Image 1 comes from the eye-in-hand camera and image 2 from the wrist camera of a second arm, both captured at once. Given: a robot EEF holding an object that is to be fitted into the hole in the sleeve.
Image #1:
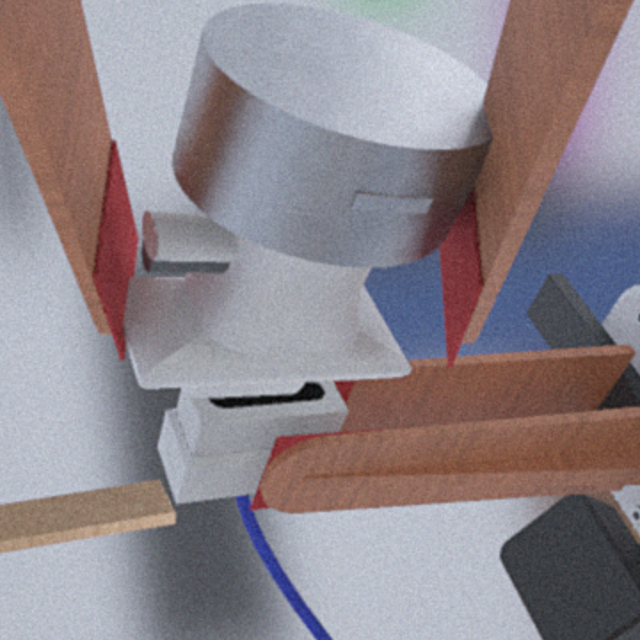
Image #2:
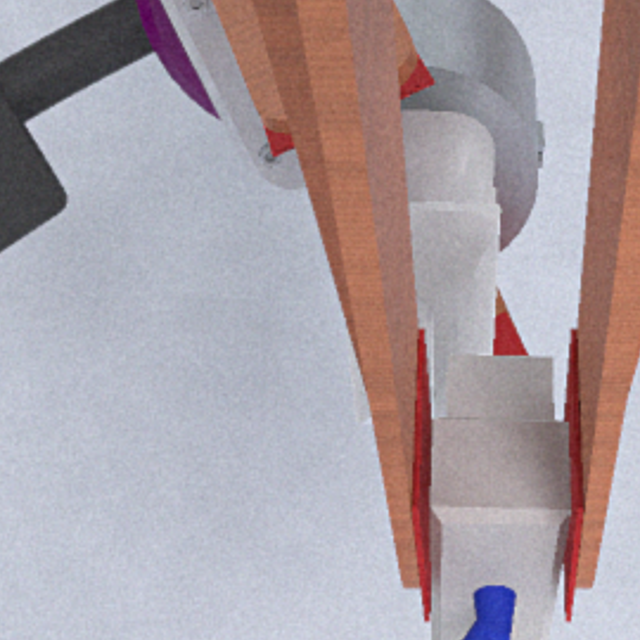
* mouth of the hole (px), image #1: (267, 393)
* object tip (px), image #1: (241, 387)
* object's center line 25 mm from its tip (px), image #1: (281, 279)
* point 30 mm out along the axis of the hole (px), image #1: (307, 277)
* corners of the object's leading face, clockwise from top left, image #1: (180, 381), (292, 376), (300, 393), (186, 398)
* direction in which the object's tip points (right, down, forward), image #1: [-0.29, 0.70, 0.66]
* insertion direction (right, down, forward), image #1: [-0.25, 0.70, 0.67]
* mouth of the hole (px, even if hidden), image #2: (494, 434)
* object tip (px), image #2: (418, 404)
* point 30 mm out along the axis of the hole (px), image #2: (495, 261)
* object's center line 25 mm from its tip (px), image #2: (421, 268)
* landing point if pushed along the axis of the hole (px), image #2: (415, 486)
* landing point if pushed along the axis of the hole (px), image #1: (225, 439)

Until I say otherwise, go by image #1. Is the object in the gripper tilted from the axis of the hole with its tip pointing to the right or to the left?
left

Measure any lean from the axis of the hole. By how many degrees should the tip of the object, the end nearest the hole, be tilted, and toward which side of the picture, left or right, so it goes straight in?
2° to the right

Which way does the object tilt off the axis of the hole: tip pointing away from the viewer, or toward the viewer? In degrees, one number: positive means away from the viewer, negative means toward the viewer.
-1

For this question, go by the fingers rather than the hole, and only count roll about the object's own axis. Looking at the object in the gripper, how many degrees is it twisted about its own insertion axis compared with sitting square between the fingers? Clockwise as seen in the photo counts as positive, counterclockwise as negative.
-21°

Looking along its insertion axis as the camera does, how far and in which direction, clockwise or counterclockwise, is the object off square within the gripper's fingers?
It's 21° counterclockwise off square in the fingers.

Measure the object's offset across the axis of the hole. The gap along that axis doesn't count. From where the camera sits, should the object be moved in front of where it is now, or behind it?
behind

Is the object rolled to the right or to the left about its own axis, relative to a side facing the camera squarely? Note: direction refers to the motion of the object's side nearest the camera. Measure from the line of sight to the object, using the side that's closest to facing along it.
right

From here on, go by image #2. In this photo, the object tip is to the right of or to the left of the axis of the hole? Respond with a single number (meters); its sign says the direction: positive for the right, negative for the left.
-0.0105

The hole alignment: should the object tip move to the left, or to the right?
right

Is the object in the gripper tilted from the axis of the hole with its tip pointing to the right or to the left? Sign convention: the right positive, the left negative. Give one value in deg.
1
